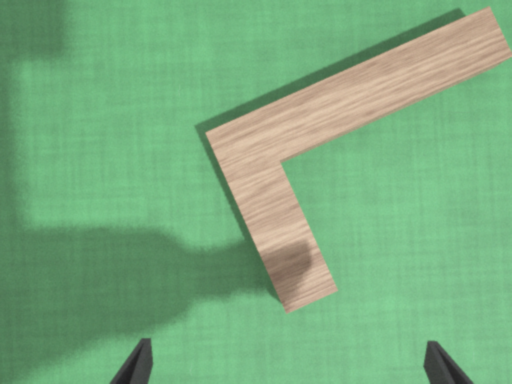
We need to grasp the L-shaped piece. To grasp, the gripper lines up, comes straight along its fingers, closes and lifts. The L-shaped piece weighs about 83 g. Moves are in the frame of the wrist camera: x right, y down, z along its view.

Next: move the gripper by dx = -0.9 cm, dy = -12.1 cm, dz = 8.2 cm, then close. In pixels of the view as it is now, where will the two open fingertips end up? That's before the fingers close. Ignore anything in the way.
(169, 52) and (351, 53)

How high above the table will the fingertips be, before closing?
3.0 cm

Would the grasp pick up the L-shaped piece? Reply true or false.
false

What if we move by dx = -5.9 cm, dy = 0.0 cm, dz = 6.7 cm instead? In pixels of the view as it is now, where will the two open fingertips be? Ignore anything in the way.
(54, 304) and (248, 306)

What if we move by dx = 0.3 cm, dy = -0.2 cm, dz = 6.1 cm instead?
(187, 303) and (386, 305)
